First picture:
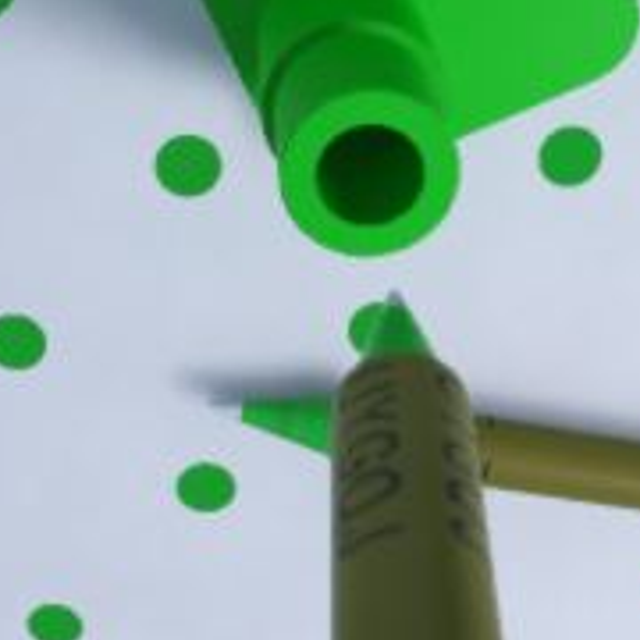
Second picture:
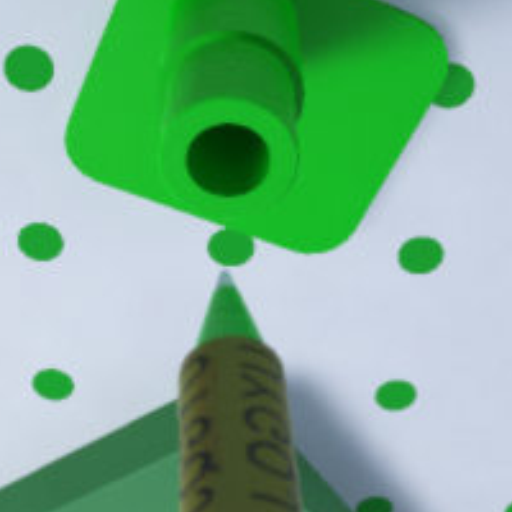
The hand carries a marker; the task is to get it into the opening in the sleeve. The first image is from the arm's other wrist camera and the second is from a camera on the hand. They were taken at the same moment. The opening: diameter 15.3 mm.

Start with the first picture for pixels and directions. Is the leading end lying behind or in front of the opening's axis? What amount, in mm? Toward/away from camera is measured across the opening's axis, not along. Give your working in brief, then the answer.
The first picture: leading end at (394,295), opening at (370,175)
The second picture: leading end at (224,273), opening at (228,160)
Let g be the gap along the axis, d the offset away from the first picture's camera, and s the offset to the right in the first picture
s ≈ -0.2 mm
In the first picture it looks 14.2 mm out along the axis: 0.4 g + 0.92 d = 14.2
In the second picture it looks 17.1 mm out along the axis: 0.5 g - 0.49 d + 0.72 s = 17.1
Solving: g = 34.8 mm, d = 0.3 mm
=> 0.3 mm behind
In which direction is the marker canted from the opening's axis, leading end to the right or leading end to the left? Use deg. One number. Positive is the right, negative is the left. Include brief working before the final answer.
Leading end at (394,295)
50 mm back along its center line: (410,557)
If it were straight, that would be at (450,554)
The difference has a component of 39.7 px to the left
At about 11.3 px/mm, that's 39.7 / 11.3 = 3.5 mm
Its back end leans asin(3.5 / 50) = 4° that way, so its leading end points to the right
=> 4
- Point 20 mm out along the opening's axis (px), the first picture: (383,238)
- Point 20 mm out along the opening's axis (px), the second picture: (226,221)
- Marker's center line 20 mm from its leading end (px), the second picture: (230,352)
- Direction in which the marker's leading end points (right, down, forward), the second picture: [-0.08, -0.62, 0.78]
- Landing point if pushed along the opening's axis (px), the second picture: (227,159)
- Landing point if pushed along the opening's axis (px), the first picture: (369,178)
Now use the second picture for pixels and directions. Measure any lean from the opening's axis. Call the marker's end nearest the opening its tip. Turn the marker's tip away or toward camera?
toward
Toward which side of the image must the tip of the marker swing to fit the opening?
Right
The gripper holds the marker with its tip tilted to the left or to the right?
The tip is tilted to the left.
